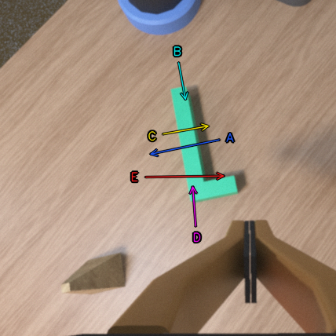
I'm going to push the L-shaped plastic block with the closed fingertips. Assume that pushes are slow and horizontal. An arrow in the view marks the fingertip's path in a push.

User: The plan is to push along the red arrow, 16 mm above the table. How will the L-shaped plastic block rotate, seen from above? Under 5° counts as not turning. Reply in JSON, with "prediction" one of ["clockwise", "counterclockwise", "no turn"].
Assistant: {"prediction": "counterclockwise"}
